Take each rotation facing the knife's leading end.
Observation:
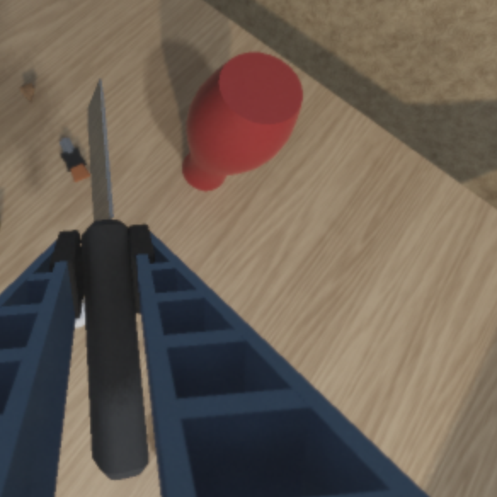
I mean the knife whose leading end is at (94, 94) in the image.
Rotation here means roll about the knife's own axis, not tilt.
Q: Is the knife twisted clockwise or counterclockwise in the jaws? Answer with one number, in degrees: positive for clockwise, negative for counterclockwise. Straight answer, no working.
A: -19
